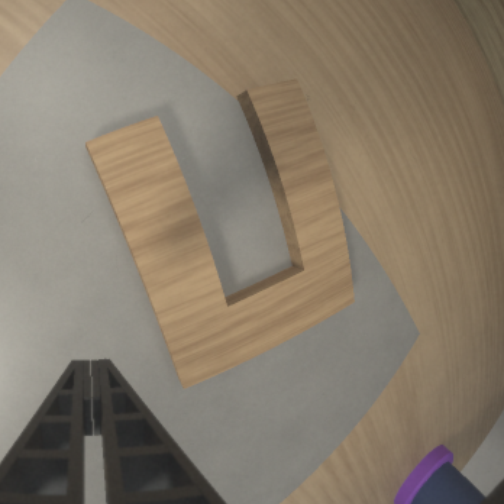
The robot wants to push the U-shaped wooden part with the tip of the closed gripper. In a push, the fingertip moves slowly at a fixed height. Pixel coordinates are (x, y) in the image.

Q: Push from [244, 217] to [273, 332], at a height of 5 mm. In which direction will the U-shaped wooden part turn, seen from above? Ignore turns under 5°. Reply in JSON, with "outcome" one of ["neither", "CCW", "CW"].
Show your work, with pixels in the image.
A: In the image, it goes mostly down.
The center of mass is at [251, 243].
The push's line passes through the center of mass.
Pushing down, through the center of mass, slides it with almost no turn.
Answer: {"outcome": "neither"}
